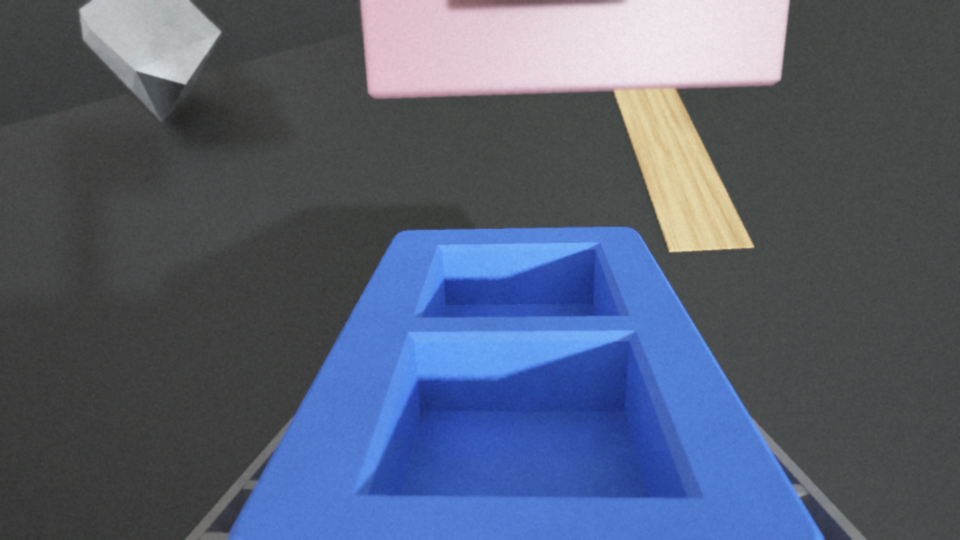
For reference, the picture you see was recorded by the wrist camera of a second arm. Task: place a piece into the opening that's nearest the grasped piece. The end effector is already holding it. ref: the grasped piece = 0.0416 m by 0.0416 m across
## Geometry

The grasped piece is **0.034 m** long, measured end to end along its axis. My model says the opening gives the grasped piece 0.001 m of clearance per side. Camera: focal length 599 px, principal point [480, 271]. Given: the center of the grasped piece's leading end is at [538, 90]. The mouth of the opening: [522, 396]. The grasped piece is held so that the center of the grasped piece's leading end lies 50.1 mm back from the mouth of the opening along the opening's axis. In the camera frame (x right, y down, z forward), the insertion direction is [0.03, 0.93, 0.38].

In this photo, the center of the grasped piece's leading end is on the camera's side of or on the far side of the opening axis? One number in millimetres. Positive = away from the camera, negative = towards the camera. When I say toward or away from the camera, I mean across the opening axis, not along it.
-3
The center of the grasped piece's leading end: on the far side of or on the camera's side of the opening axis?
Camera's side
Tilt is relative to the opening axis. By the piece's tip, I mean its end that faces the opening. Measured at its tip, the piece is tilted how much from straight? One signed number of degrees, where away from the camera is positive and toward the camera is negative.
-5°
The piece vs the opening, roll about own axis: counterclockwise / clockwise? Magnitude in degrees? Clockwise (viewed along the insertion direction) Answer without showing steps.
Counterclockwise, 9°
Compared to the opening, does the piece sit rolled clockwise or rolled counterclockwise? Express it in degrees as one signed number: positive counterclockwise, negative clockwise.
+9
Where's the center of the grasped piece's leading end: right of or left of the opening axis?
Right
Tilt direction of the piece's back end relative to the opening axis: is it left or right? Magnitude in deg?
0°
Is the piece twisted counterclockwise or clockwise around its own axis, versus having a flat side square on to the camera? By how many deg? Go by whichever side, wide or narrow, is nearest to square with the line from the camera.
Counterclockwise, 12°
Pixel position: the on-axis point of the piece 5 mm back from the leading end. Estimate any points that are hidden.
[538, 50]
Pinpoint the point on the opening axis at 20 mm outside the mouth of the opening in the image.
[521, 288]
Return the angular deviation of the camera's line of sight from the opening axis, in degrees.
56°
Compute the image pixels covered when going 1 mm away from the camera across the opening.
3.4
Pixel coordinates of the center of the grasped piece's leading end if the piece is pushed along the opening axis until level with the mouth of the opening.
[537, 408]
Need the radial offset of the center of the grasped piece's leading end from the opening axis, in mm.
4 mm
